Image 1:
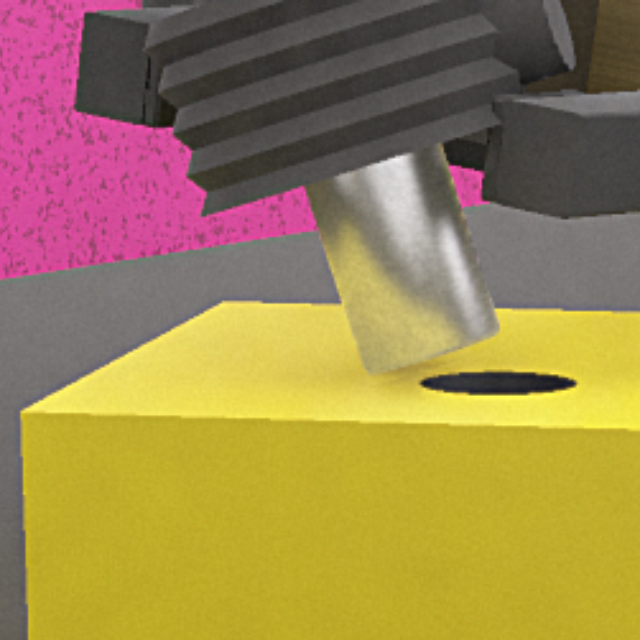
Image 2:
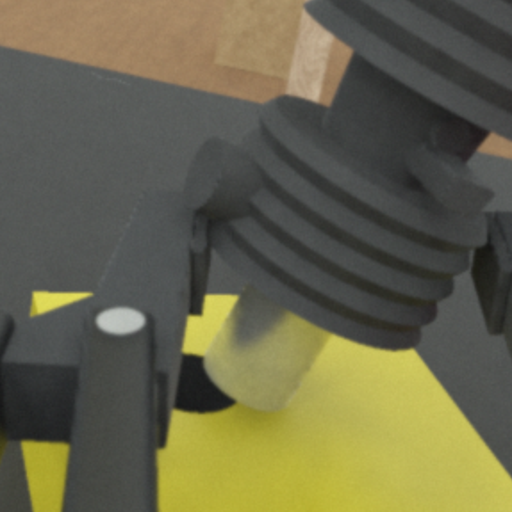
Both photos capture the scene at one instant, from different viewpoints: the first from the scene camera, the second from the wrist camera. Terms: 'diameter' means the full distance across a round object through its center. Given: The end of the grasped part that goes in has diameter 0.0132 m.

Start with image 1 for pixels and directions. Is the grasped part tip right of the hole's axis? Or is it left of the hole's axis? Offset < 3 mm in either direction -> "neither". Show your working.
Lower end at (434, 353), hole at (498, 383)
Gap along the axis ≈ 2.1 mm
Pushed straight in, it lands at (434, 376)
Its miss has a component of 64.4 px left
Scale that way ≈ 10.91 px/mm
Offset = 64.4 / 10.91 = 5.9 mm
So: left

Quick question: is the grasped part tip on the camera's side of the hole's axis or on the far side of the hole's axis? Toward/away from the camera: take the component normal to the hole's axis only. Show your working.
Image 1: lower end at (434, 353), hole at (498, 383)
Image 2: lower end at (245, 381), hole at (190, 381)
Let g be the gap along the axis, d the offset away from image 1's camera, and s the offset to the right in image 1
s ≈ -5.9 mm
In image 1 it looks 2.7 mm out along the axis: 0.99 g + 0.15 d = 2.7
In image 2 it looks 1.4 mm out along the axis: 0.83 g - 0.47 d - 0.28 s = 1.4
Solving: g = 2.1 mm, d = 4.2 mm
So: far side

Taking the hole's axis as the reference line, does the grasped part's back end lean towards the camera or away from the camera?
away
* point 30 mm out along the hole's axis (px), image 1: (496, 51)
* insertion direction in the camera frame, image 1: [-0.01, 0.97, 0.24]
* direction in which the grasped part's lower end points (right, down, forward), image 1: [0.30, 0.94, 0.17]
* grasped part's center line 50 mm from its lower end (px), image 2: (441, 60)
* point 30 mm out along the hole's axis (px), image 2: (229, 182)
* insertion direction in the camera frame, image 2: [-0.19, 0.89, 0.41]
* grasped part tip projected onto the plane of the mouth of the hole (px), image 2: (242, 394)
